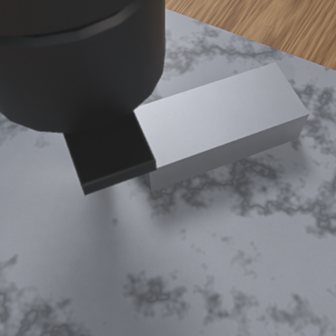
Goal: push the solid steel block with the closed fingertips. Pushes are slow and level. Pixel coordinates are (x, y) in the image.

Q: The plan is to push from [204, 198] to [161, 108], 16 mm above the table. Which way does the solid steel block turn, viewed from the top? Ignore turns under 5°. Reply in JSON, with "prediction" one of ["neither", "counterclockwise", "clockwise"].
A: {"prediction": "clockwise"}
